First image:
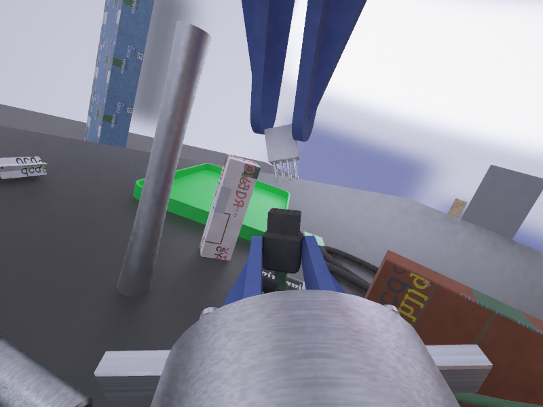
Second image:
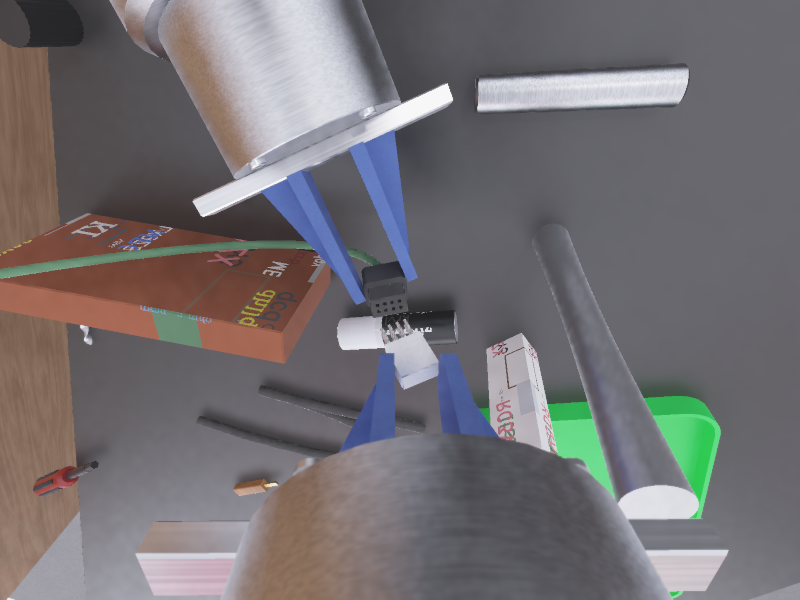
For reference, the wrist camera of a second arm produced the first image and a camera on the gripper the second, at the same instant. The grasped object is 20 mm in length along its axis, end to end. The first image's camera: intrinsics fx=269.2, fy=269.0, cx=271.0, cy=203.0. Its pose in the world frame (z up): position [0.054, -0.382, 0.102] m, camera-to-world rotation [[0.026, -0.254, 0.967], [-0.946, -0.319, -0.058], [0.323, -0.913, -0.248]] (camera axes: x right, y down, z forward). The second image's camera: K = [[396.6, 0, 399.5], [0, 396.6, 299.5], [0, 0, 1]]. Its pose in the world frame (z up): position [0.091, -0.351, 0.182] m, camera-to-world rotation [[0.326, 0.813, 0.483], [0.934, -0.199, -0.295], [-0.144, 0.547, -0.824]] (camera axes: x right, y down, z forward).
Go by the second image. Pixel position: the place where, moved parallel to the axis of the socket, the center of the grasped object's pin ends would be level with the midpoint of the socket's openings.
(389, 306)

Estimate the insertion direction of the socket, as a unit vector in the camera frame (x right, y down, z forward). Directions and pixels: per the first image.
[-0.05, 0.97, 0.22]

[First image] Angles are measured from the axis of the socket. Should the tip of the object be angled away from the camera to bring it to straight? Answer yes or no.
yes

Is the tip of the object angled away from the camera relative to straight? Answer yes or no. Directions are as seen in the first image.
no

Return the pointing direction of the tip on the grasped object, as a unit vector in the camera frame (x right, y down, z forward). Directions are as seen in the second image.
[-0.39, -0.62, 0.68]

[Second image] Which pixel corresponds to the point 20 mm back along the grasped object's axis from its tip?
(420, 375)

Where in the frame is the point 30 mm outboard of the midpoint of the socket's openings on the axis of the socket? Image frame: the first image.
(290, 131)

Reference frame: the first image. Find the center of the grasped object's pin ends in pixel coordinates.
(287, 180)

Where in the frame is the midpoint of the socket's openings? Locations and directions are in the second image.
(389, 306)

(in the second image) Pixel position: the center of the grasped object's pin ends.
(393, 327)

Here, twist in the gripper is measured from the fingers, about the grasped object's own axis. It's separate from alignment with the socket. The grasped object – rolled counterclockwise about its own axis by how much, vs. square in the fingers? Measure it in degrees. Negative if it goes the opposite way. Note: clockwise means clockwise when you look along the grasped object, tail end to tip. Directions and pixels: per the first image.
7

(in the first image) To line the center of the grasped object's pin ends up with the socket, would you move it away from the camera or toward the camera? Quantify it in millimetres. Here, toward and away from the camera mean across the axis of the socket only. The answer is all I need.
toward, 0.1 mm

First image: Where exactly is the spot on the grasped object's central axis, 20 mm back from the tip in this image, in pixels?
(279, 129)

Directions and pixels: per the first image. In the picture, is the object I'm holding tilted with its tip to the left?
No

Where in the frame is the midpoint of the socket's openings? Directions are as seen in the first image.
(284, 211)

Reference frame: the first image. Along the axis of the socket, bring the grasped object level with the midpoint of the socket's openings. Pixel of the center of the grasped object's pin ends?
(284, 211)

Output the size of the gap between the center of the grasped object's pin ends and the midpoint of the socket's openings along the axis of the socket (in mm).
12.1 mm
